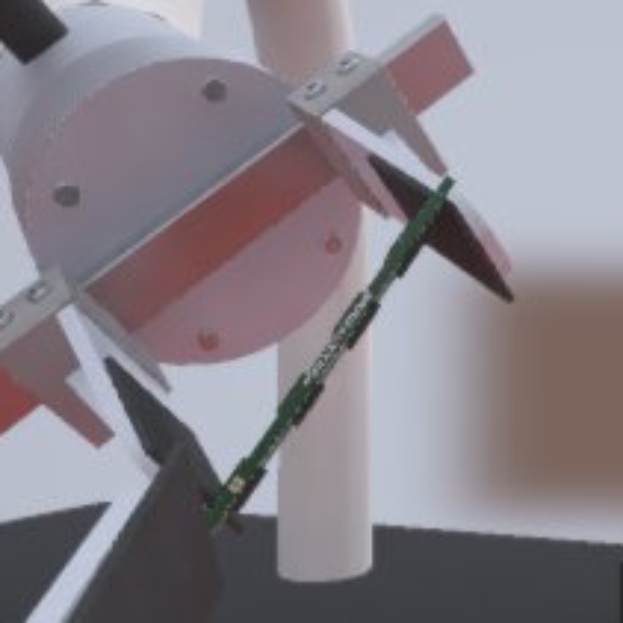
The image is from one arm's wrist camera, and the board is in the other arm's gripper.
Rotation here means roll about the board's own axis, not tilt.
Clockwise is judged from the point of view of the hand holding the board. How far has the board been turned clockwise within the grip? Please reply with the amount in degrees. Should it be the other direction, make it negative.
16
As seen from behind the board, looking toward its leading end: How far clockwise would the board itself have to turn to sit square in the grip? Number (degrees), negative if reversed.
-16
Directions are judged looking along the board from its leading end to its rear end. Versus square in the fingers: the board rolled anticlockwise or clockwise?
anticlockwise
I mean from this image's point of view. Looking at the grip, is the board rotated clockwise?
no
